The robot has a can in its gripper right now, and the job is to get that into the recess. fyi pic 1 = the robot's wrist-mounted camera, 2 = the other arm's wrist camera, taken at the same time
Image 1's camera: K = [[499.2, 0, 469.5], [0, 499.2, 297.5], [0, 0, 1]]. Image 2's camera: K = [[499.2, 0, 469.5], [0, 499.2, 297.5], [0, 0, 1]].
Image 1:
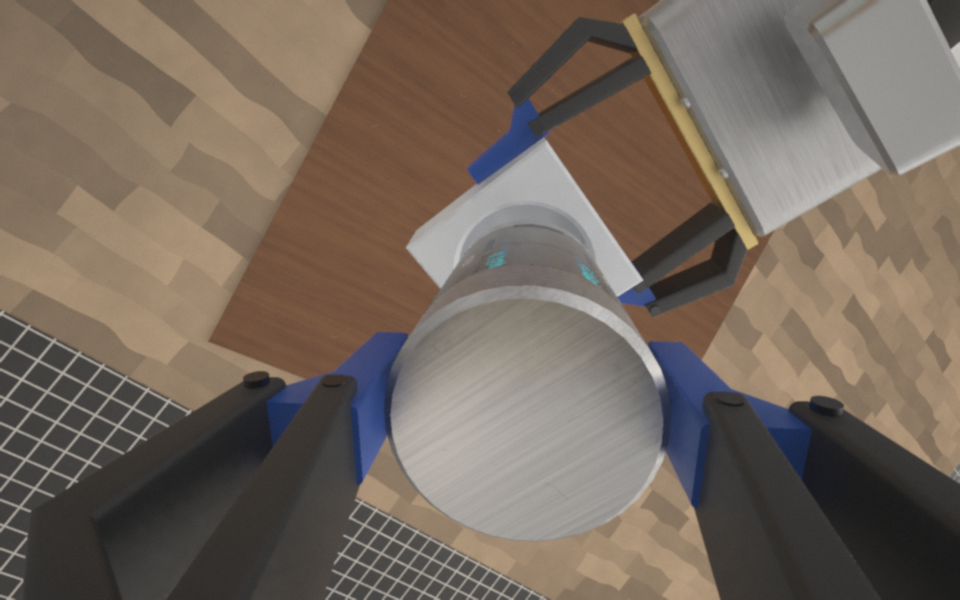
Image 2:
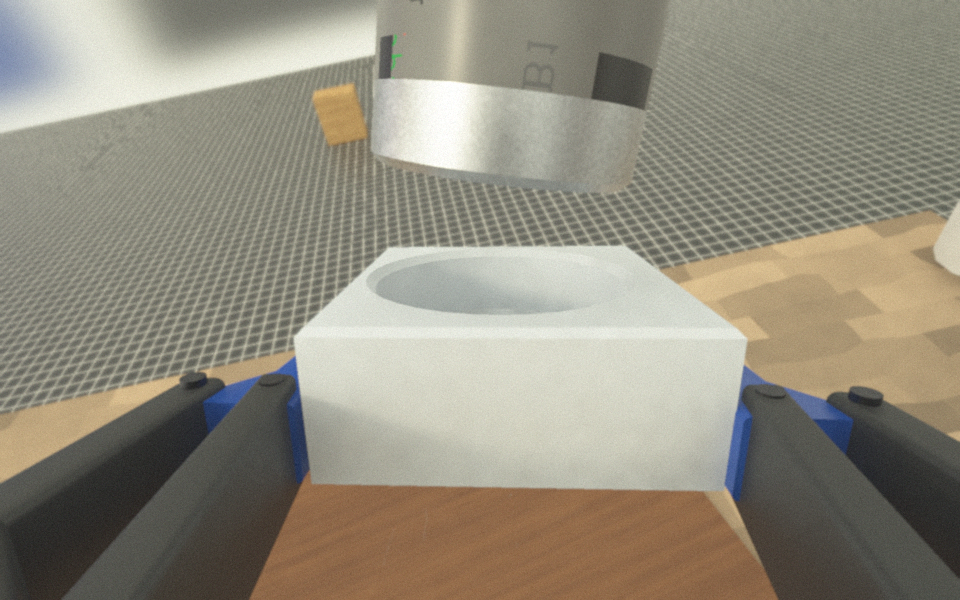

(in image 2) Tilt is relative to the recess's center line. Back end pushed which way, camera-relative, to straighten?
Away from the camera.
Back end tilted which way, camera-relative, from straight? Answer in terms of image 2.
Toward the camera.
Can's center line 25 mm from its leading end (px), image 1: [525, 309]
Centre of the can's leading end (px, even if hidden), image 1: [526, 291]
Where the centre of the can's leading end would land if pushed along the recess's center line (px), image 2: [499, 273]
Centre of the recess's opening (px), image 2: [498, 273]
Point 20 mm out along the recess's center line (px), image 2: [499, 188]
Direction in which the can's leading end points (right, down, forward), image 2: [-0.11, 0.94, 0.33]
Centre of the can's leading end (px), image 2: [499, 172]
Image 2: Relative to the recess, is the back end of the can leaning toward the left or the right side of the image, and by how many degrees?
Toward the right side, 7 degrees
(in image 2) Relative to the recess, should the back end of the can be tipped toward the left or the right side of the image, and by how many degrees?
Toward the left side, 7 degrees
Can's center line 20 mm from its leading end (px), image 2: [511, 77]
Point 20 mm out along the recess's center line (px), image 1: [525, 288]
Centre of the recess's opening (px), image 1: [524, 271]
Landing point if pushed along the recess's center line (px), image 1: [524, 271]
